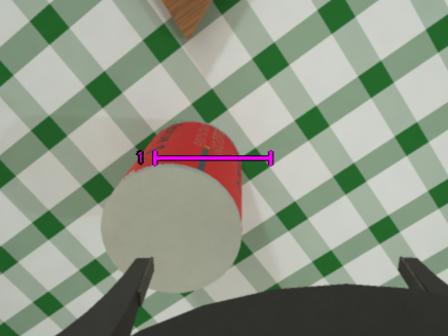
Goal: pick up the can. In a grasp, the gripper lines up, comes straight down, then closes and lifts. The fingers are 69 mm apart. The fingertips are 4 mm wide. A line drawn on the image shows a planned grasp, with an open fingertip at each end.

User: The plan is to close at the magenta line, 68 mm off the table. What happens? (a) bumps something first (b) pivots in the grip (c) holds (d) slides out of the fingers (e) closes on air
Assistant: a
